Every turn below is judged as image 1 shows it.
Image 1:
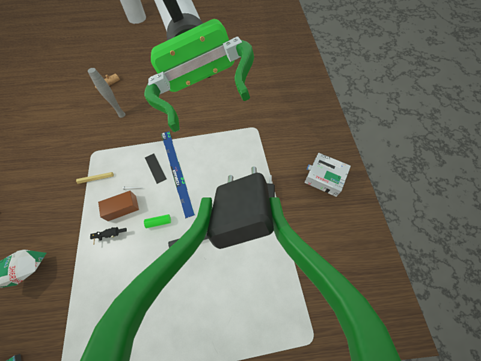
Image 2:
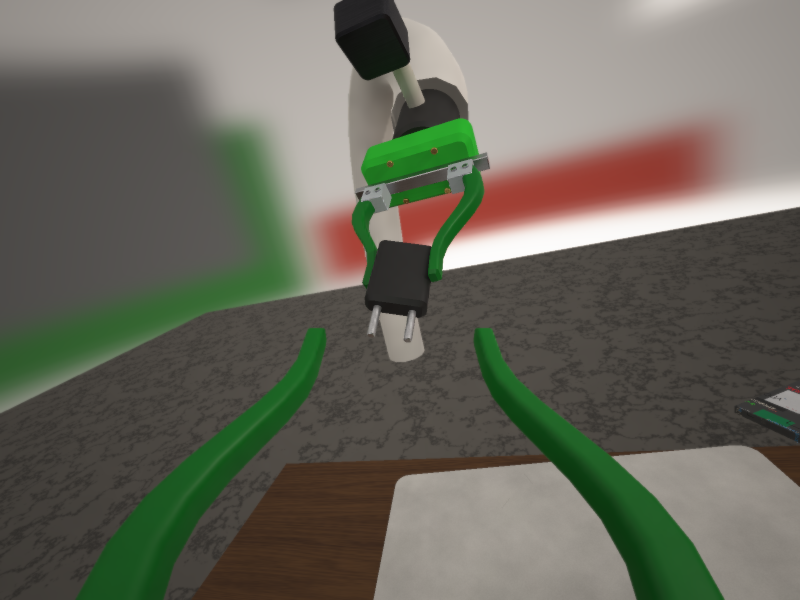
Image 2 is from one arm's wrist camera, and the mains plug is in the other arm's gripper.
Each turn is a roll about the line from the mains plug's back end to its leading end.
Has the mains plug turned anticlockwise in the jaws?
yes

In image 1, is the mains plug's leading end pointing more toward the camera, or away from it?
away

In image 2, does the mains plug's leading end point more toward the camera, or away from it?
toward

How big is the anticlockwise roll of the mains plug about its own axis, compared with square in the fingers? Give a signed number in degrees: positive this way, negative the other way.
23
